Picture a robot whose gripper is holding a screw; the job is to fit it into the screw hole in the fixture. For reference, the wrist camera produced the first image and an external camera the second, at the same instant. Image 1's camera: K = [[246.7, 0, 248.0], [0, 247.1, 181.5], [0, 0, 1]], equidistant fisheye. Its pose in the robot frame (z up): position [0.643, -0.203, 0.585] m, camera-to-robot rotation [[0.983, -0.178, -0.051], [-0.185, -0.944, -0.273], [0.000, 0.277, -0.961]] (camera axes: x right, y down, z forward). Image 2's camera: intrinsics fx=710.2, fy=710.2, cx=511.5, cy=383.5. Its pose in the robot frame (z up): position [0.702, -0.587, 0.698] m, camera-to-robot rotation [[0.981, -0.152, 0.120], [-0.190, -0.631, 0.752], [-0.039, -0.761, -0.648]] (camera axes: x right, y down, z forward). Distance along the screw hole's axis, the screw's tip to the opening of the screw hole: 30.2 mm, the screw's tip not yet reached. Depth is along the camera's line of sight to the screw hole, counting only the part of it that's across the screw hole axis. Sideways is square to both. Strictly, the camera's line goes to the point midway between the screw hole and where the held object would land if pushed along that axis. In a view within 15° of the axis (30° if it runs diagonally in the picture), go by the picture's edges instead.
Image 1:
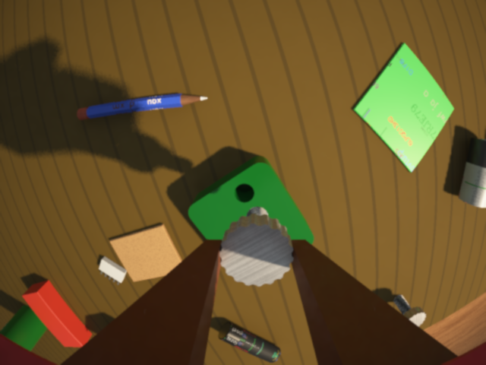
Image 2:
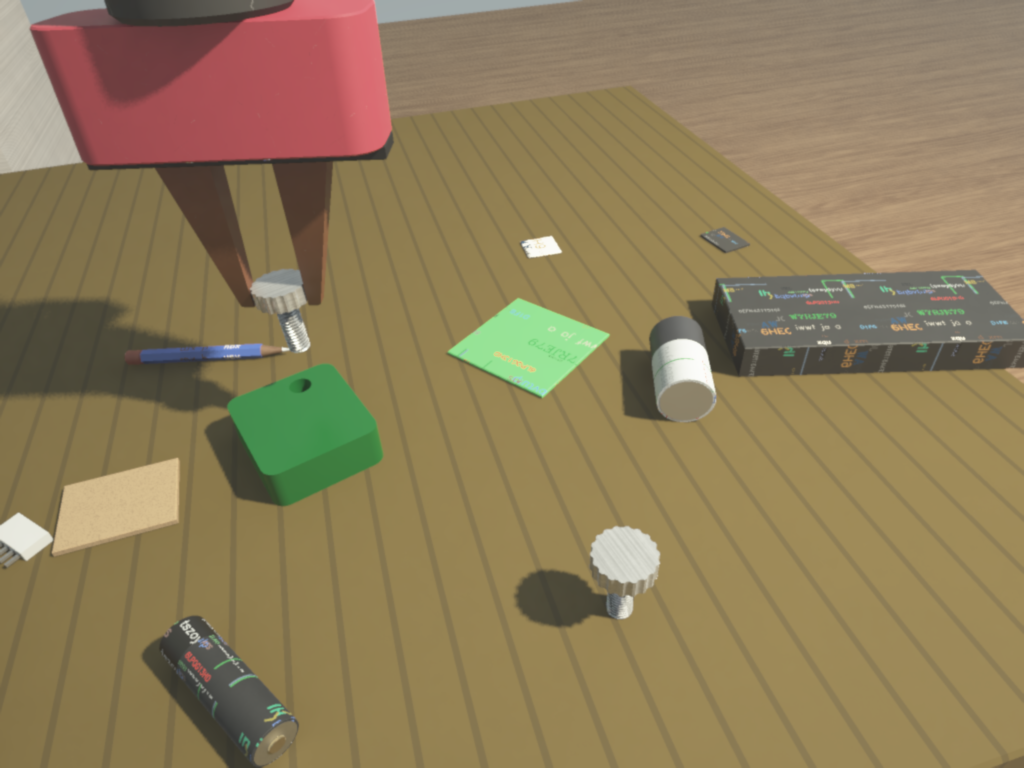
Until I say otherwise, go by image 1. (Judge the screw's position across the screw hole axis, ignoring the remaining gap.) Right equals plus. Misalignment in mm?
7.3 mm

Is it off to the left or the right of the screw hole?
right

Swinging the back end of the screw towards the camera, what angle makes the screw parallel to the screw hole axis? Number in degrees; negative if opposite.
-1

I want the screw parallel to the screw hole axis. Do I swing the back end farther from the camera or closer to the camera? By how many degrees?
Farther, 1°

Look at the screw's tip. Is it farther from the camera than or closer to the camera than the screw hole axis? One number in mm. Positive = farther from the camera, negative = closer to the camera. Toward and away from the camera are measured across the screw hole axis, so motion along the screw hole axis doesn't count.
3.0

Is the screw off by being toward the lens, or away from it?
Away from the lens, 3.0 mm.

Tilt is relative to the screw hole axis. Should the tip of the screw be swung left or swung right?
It should be swung left.
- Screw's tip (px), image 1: [257, 216]
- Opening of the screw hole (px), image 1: [244, 193]
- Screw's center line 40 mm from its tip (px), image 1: [256, 255]
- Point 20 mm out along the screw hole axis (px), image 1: [243, 204]
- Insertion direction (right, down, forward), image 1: [0.00, -0.28, 0.96]
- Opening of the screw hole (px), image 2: [300, 385]
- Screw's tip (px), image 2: [299, 347]
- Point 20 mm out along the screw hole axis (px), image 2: [292, 358]
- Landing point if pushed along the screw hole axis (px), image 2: [311, 388]
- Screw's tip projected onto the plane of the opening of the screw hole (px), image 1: [255, 197]
